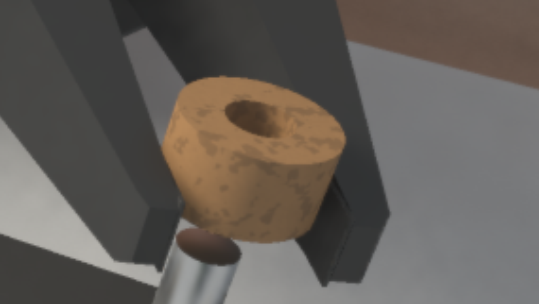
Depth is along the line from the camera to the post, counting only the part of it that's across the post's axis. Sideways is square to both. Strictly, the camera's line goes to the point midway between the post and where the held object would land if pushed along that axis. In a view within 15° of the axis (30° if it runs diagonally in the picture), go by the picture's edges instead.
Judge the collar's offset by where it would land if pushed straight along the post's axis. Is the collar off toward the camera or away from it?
away
